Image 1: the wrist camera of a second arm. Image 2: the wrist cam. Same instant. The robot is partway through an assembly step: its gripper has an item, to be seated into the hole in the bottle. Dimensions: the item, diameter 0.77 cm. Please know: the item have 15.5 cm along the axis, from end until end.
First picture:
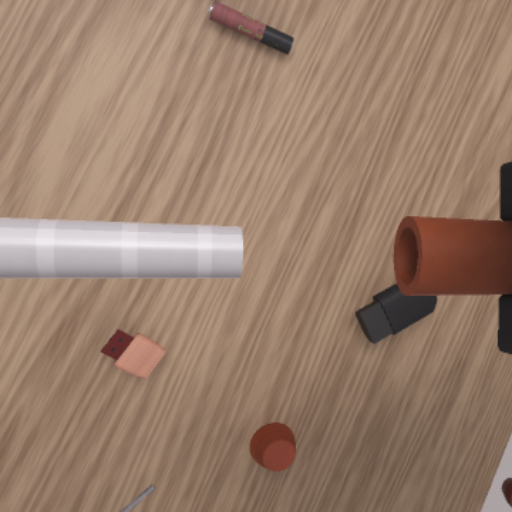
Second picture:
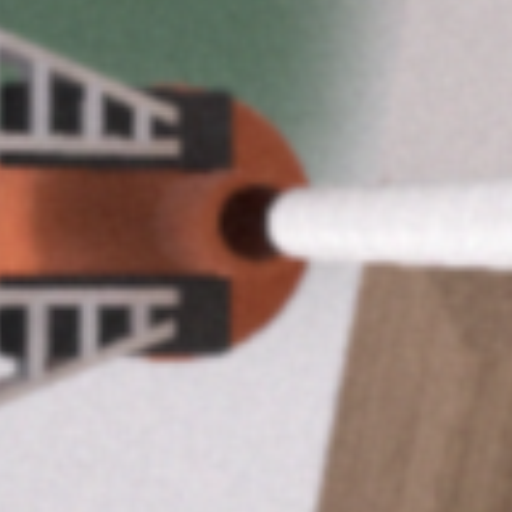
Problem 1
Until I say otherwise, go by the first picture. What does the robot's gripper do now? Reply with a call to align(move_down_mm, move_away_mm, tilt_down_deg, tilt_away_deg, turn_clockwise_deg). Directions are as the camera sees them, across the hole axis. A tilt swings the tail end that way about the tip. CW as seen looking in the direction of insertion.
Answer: align(0.0, 0.8, 0, 0, 0)
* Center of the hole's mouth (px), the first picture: x=407, y=255
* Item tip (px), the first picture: x=240, y=252
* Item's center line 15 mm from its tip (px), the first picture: x=123, y=250
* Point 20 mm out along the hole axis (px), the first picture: x=286, y=253
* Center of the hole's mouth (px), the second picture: x=257, y=222
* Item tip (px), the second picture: x=304, y=222
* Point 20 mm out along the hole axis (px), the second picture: x=296, y=222
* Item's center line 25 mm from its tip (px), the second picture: x=365, y=222
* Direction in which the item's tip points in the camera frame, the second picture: [-0.45, 0.00, 0.89]
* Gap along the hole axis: 26.8 mm
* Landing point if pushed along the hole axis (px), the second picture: x=251, y=223
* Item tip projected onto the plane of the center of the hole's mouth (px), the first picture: x=408, y=255
